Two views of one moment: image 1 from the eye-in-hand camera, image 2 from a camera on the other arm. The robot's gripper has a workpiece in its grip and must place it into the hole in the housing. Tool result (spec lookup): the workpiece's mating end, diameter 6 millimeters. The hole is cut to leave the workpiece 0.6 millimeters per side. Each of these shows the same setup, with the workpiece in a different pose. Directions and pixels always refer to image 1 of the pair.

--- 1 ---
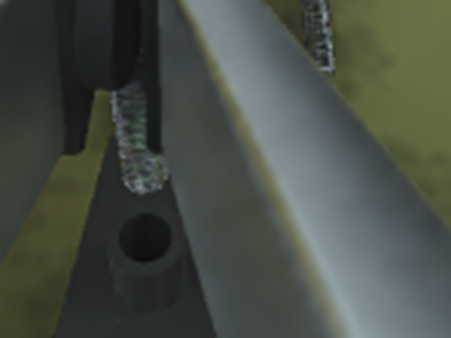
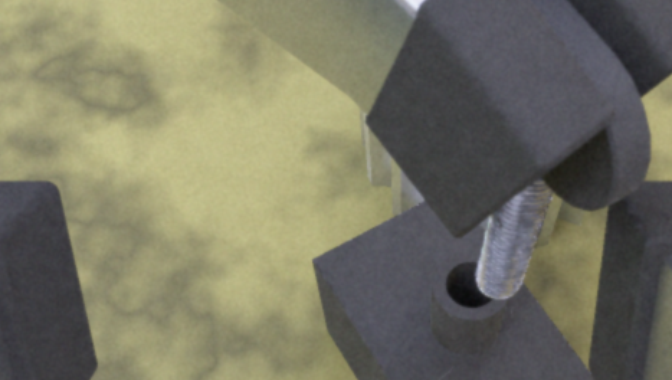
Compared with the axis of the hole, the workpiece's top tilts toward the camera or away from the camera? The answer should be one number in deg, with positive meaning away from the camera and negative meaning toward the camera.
1
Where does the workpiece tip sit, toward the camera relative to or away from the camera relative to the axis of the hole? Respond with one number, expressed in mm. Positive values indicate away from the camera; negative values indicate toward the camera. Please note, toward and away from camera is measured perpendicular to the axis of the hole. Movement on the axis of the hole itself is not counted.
4
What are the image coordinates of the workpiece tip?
x=145, y=174
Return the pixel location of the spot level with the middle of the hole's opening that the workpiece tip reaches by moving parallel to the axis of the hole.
x=149, y=206

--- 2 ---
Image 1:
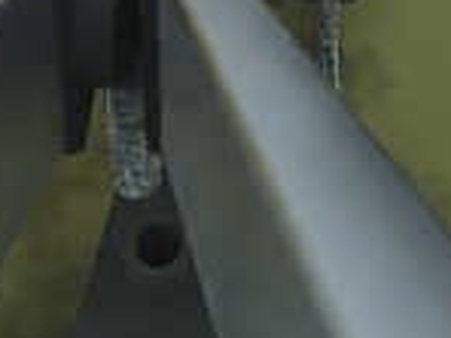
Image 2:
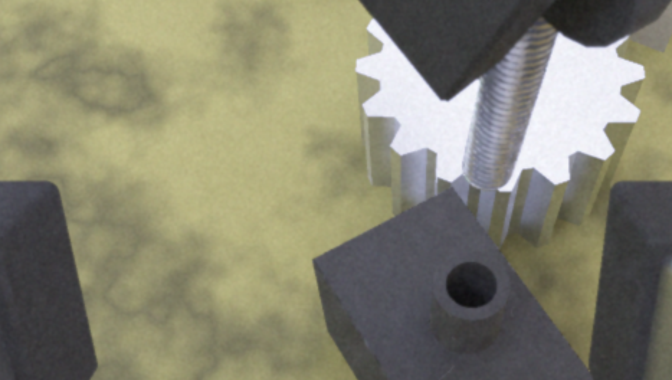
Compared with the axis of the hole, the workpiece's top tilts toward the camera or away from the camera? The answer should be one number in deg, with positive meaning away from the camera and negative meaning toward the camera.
4
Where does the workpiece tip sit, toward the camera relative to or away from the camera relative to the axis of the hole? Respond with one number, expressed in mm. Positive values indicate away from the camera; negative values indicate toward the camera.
-1
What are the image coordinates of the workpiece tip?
x=137, y=179
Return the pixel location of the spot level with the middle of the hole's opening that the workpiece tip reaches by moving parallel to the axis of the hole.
x=146, y=255

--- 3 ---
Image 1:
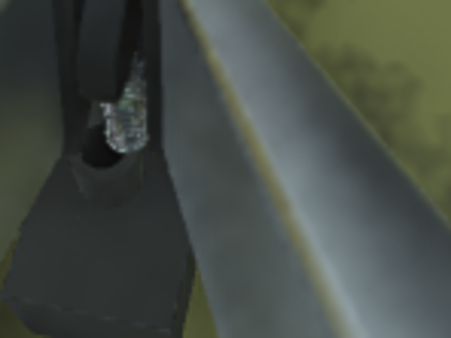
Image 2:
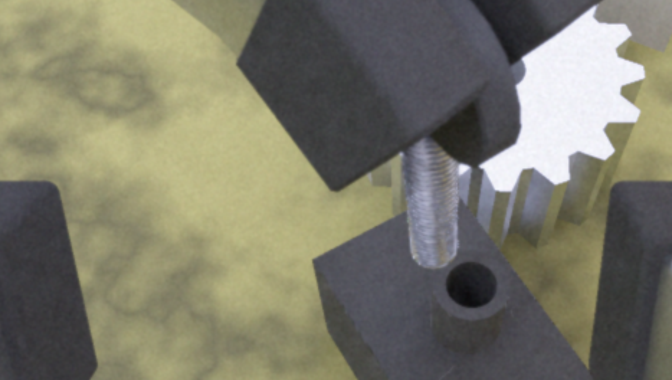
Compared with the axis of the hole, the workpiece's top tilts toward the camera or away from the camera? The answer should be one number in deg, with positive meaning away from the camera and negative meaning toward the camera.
-1
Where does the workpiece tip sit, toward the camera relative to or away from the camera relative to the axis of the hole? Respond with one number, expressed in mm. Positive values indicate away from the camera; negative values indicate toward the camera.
-4
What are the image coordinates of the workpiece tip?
x=128, y=133
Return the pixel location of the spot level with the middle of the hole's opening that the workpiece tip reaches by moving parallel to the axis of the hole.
x=134, y=165

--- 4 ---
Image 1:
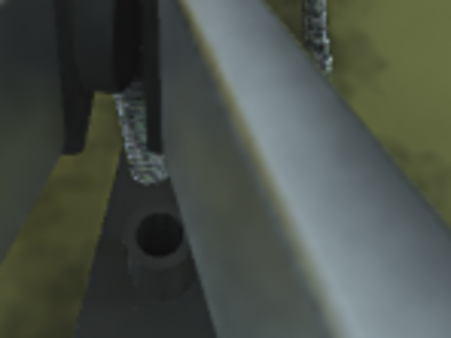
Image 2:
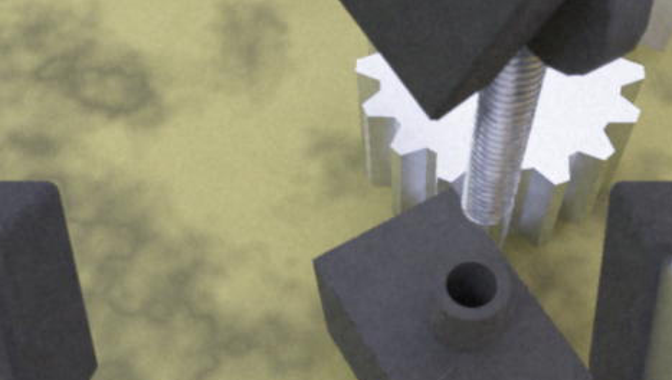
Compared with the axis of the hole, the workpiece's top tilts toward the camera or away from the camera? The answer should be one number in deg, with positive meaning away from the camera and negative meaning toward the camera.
0
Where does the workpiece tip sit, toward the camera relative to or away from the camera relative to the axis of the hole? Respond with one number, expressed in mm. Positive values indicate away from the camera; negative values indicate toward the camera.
0
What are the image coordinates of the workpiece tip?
x=152, y=165
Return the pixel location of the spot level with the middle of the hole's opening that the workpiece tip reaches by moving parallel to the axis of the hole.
x=159, y=233

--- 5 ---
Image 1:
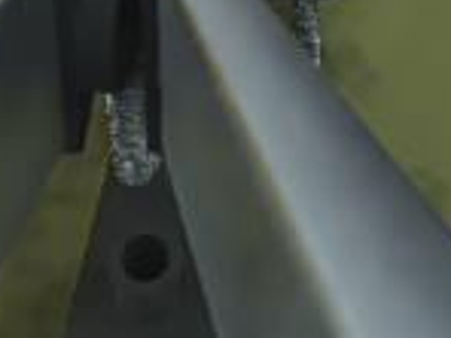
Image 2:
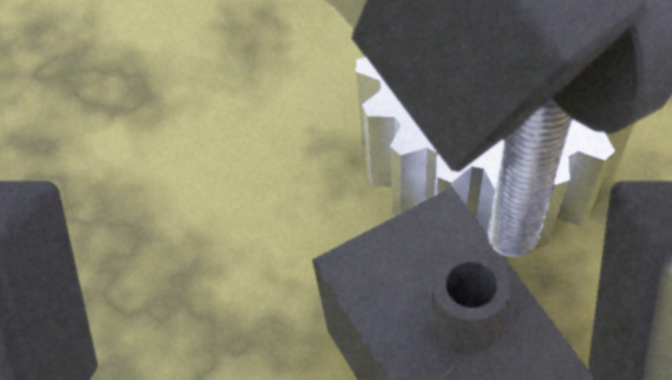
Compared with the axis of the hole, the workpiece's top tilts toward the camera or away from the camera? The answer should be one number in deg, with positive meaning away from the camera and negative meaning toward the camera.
0
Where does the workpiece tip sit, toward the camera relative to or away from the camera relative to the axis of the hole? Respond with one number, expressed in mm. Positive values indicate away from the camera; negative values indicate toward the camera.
5
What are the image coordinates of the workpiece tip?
x=136, y=165
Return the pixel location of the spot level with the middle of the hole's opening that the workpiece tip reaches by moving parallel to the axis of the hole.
x=144, y=228
